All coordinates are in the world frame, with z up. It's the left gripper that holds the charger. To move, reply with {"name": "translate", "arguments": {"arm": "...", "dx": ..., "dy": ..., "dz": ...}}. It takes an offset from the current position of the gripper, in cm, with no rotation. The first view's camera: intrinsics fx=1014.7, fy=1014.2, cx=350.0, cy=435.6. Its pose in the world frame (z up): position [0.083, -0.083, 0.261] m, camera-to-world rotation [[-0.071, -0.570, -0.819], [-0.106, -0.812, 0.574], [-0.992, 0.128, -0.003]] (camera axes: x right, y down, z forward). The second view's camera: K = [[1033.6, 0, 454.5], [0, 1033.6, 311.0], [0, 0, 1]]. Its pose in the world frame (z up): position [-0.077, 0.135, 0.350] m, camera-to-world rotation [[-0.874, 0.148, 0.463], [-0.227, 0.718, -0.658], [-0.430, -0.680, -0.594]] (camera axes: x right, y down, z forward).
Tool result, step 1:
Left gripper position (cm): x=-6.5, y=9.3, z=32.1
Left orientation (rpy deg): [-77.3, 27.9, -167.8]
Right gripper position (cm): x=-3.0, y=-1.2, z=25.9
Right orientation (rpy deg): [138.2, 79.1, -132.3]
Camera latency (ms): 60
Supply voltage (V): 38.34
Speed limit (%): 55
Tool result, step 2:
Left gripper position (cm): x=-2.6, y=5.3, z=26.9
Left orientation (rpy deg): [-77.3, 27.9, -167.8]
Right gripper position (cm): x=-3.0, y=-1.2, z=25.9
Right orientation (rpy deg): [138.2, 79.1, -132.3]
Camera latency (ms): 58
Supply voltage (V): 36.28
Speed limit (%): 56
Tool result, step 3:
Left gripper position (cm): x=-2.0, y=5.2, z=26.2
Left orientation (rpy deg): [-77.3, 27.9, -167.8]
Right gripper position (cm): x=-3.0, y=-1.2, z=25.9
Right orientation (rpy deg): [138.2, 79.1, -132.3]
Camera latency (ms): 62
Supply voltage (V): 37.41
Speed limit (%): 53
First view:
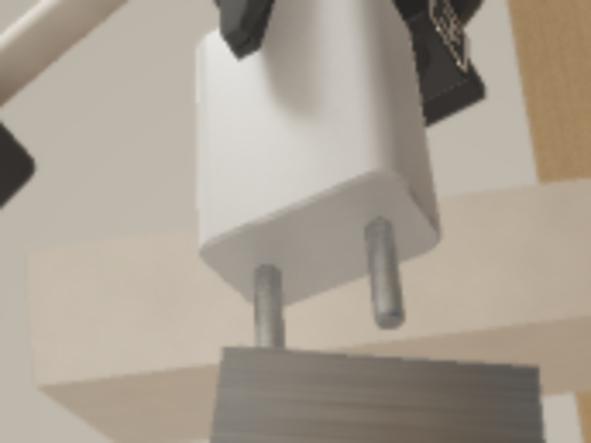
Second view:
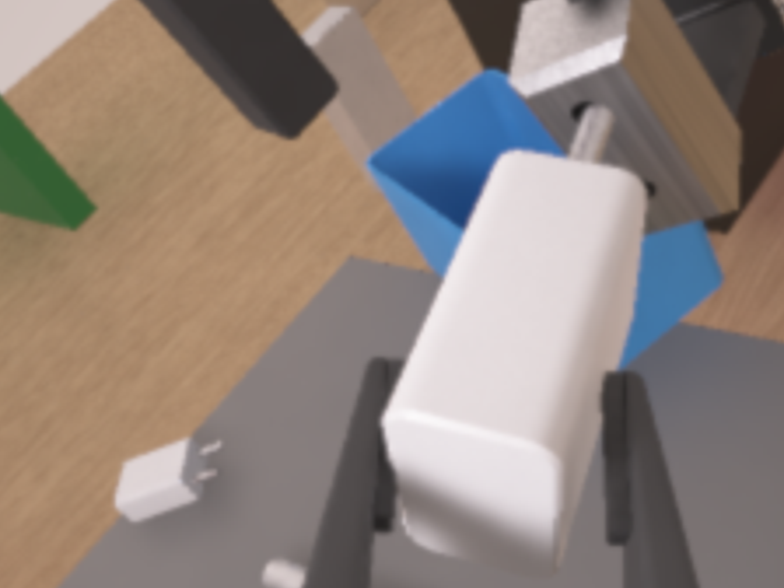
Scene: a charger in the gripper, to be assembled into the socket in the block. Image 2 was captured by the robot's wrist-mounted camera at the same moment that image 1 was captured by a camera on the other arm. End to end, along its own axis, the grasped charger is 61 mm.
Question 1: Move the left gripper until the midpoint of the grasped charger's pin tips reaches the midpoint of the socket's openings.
{"name": "translate", "arguments": {"arm": "left", "dx": -0.1, "dy": -0.7, "dz": -0.4}}
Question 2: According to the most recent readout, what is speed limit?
53%
